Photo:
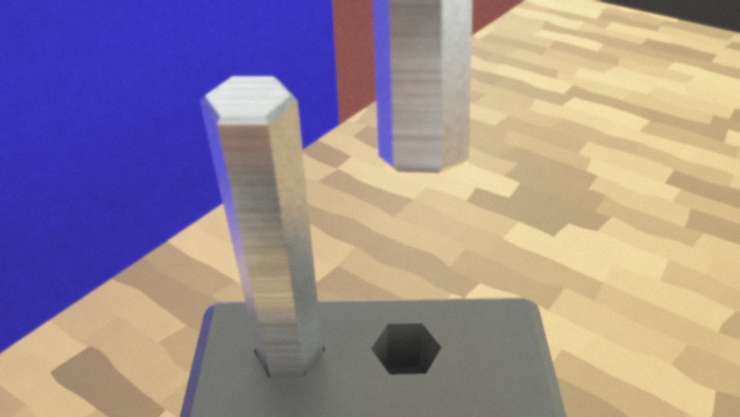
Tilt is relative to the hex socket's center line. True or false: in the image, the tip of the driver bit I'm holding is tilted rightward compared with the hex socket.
True
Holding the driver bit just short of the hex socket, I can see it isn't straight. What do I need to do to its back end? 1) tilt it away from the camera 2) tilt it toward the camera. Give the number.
2
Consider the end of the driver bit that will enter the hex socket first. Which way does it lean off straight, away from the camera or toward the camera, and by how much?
Toward the camera, 21°
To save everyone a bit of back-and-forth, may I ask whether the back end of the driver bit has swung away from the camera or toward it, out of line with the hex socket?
Away
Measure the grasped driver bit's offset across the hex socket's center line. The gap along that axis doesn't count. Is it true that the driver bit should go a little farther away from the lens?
Yes
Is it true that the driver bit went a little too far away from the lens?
No
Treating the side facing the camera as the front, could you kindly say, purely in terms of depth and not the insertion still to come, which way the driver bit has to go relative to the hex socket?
Toward the back
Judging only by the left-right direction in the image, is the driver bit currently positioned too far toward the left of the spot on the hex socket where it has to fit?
No
